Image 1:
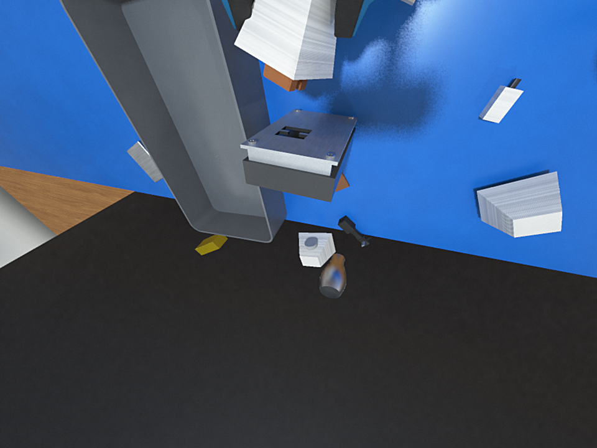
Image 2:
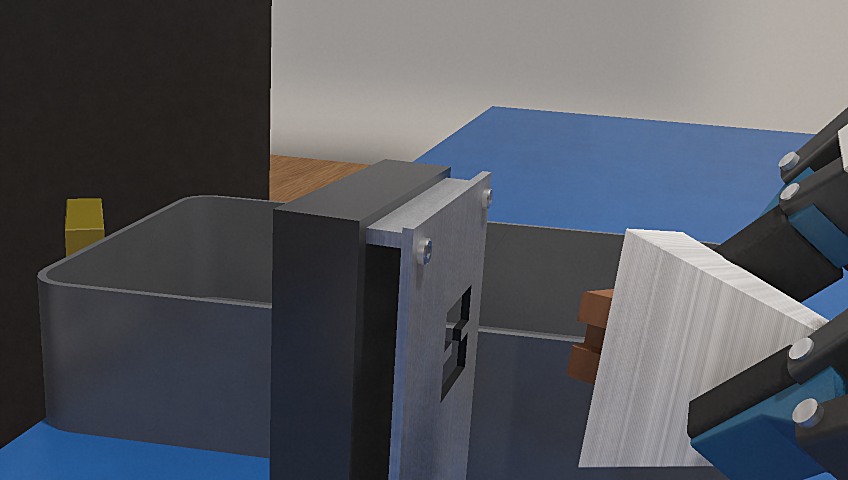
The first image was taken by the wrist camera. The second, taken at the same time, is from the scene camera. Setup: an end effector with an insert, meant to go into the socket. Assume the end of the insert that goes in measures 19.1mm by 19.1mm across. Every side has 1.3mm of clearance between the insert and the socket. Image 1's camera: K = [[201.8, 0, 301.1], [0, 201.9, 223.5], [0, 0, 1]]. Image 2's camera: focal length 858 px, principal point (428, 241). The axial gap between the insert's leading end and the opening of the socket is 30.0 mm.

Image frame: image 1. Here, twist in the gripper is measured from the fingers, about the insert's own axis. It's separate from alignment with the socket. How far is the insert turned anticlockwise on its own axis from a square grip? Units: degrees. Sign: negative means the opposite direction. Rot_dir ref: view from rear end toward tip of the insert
-31
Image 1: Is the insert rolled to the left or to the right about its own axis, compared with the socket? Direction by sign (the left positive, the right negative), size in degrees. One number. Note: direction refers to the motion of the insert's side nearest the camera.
12
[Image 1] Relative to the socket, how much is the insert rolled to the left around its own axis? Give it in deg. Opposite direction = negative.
12
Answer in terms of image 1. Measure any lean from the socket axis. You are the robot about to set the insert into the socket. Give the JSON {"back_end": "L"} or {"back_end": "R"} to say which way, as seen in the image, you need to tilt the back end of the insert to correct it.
{"back_end": "L"}
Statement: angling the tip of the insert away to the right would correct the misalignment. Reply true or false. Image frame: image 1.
true
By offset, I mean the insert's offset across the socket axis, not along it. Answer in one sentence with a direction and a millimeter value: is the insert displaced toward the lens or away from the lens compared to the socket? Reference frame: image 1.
It is displaced 4.7 mm toward the lens.
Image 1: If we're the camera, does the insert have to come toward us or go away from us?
away from us
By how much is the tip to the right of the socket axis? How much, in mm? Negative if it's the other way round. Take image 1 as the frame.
-6.5
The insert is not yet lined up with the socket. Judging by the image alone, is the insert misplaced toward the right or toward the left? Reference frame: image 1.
Toward the left
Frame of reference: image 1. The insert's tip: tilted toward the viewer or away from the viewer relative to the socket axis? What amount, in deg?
7 deg away
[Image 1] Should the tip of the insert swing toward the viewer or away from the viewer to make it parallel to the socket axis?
Toward
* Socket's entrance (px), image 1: (294, 132)
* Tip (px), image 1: (284, 83)
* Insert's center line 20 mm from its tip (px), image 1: (294, 42)
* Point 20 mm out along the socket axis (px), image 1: (294, 100)
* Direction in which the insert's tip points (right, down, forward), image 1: [-0.34, 0.63, 0.70]
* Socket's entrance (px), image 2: (456, 341)
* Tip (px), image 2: (590, 329)
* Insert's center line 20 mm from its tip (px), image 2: (676, 353)
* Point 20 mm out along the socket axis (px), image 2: (541, 356)
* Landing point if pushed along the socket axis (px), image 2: (463, 309)
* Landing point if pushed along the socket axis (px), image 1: (285, 134)
